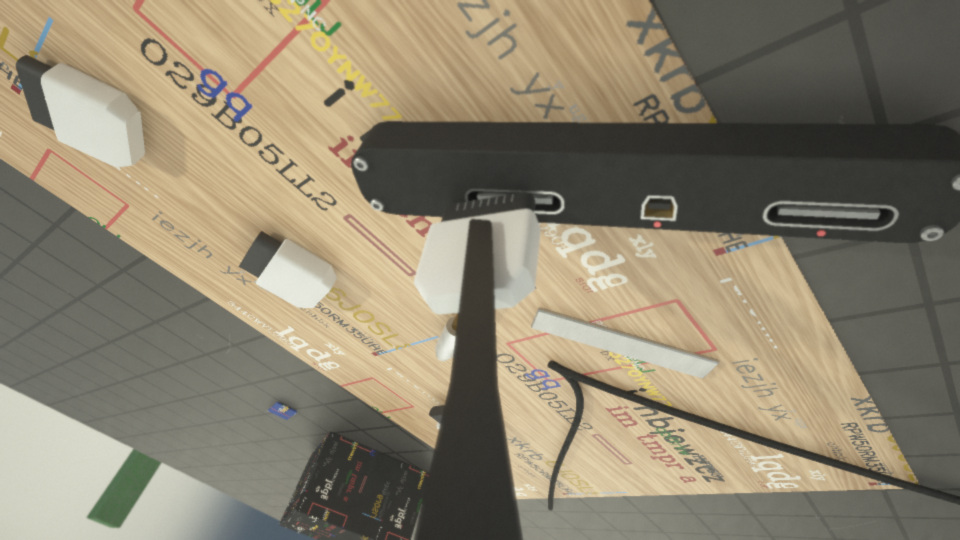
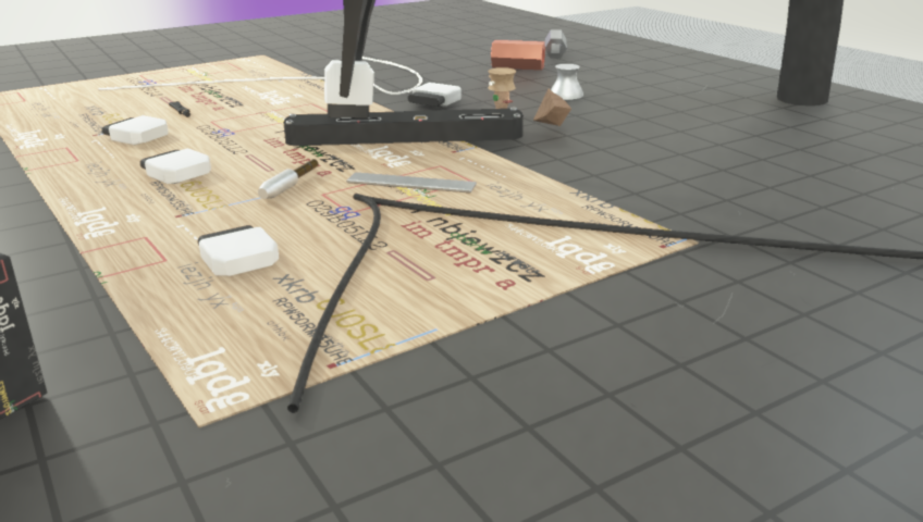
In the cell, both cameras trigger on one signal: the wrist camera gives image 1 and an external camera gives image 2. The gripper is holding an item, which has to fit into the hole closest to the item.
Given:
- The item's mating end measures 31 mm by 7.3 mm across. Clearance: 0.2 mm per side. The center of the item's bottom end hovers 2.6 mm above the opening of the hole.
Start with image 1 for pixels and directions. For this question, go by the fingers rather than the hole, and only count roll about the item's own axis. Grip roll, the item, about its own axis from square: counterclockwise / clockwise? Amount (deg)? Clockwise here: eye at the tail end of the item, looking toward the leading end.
counterclockwise, 24 degrees
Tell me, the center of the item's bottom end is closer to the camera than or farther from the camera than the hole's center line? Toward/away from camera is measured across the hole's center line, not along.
farther
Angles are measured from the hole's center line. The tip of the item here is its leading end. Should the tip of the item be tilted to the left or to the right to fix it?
The tip should be tilted to the right.
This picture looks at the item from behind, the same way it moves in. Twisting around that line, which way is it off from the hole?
Counterclockwise.
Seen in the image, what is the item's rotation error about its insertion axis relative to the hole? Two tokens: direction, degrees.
anticlockwise 10
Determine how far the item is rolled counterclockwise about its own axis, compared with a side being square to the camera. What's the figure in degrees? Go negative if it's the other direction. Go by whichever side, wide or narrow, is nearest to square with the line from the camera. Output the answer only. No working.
27
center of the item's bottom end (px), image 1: (489, 206)
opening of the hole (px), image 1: (513, 201)
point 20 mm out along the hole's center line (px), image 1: (500, 245)
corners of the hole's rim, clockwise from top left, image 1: (465, 190), (560, 194), (561, 212), (469, 207)
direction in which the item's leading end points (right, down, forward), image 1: [0.13, -0.74, 0.66]
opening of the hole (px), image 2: (358, 119)
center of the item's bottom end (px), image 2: (348, 116)
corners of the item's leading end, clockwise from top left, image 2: (326, 114), (368, 115), (369, 118), (327, 117)
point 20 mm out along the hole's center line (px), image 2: (357, 92)
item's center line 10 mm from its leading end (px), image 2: (348, 103)
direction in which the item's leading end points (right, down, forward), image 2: [-0.09, 0.90, 0.43]
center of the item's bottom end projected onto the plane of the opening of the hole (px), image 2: (348, 119)
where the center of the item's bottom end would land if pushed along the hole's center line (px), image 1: (490, 200)
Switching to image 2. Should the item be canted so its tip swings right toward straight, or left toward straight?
Right
